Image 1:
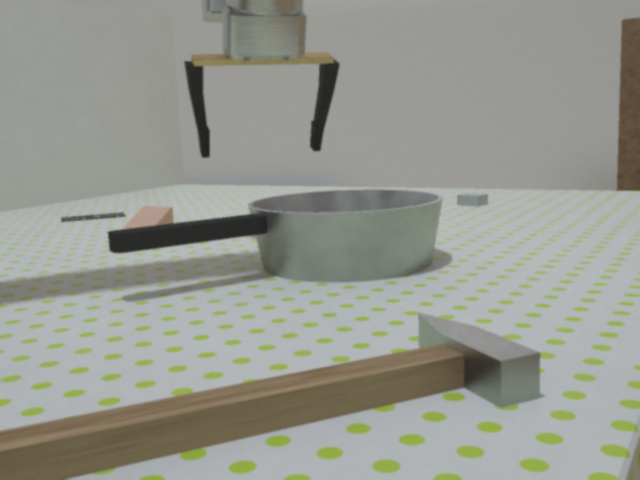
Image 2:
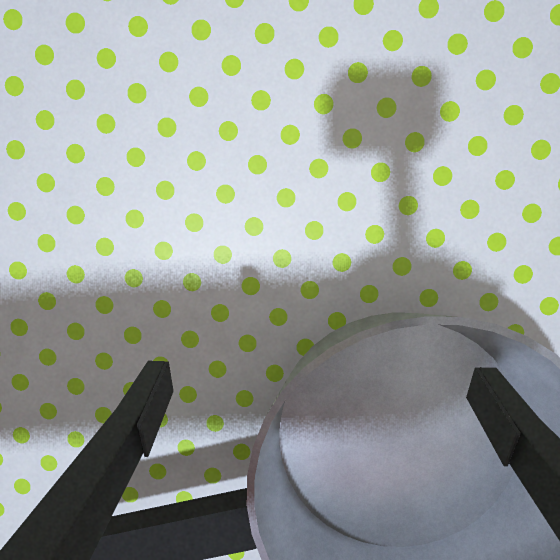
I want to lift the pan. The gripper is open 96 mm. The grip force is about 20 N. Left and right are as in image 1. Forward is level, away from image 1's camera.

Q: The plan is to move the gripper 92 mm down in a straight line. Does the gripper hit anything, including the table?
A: Yes.
